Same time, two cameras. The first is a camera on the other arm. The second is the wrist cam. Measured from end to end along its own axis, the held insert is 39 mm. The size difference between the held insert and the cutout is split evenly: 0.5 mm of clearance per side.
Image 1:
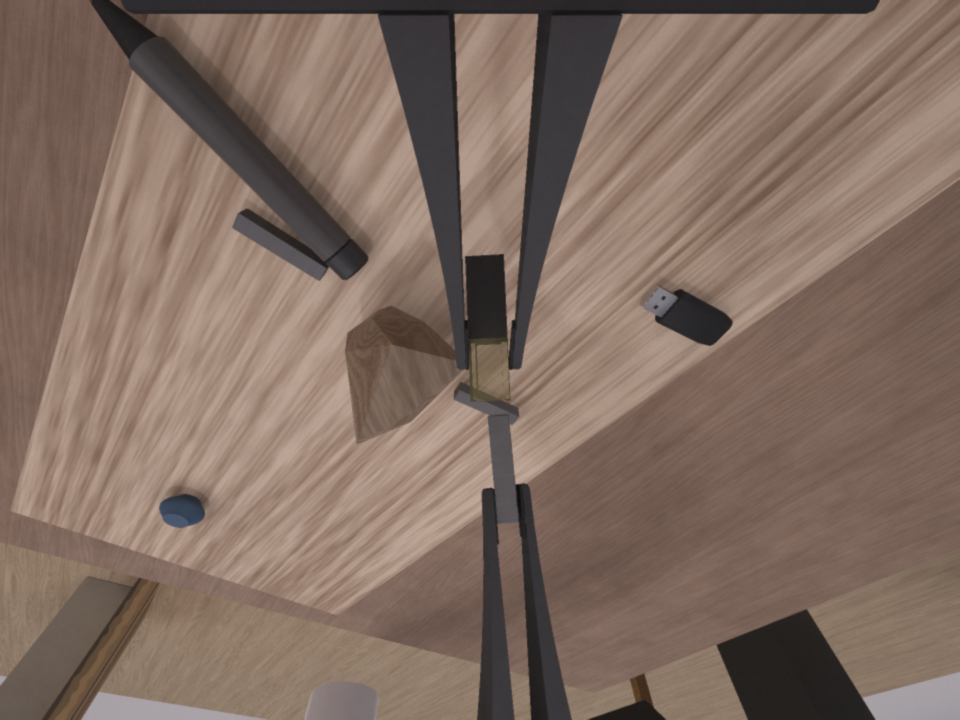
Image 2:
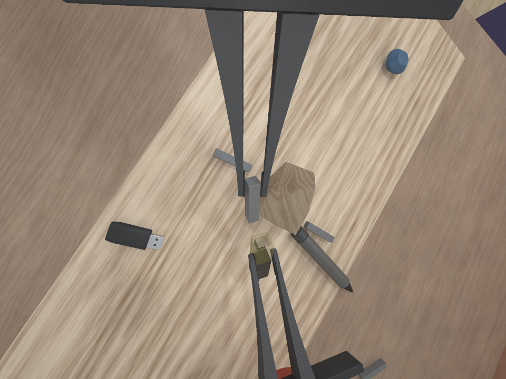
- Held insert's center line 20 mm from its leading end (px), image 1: [503, 467]
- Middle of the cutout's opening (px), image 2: [262, 241]
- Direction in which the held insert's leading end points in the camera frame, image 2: [-0.01, 0.68, 0.74]
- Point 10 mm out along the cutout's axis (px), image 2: [263, 233]
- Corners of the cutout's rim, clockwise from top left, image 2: [254, 237], [265, 234], [270, 244], [259, 248]
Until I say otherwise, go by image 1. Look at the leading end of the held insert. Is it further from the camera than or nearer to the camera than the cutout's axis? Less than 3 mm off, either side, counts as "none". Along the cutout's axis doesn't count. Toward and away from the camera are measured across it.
Further
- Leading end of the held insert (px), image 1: [498, 414]
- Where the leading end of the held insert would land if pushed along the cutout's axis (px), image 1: [497, 398]
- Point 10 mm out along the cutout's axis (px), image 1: [492, 429]
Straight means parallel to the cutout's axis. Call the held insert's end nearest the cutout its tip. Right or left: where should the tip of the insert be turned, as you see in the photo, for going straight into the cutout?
right
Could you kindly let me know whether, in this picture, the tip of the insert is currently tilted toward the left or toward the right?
The tip is tilted toward the left.
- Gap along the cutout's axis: 6.3 mm
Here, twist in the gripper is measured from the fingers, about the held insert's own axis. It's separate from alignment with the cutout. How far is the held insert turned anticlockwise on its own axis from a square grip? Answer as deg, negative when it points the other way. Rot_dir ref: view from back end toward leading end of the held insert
24
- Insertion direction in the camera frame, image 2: [-0.05, 0.72, 0.69]
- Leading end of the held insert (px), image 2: [251, 218]
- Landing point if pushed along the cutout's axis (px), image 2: [251, 223]
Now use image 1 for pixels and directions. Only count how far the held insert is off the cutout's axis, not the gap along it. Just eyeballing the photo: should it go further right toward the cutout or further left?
It should go further left.
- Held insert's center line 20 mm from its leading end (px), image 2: [252, 201]
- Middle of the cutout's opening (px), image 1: [490, 400]
